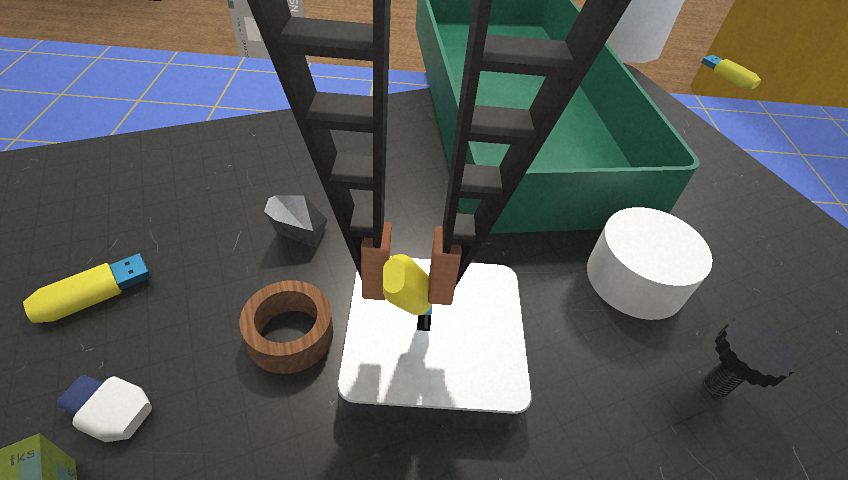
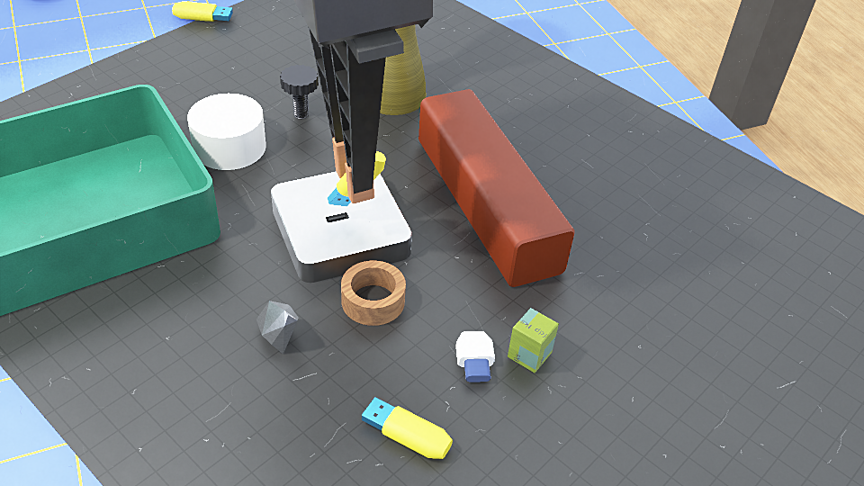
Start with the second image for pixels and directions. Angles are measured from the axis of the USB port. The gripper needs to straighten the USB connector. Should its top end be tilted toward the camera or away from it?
away
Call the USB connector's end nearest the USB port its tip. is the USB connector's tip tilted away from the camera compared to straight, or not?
yes
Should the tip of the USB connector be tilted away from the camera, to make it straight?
No
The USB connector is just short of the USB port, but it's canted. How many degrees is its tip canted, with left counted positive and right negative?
+30°
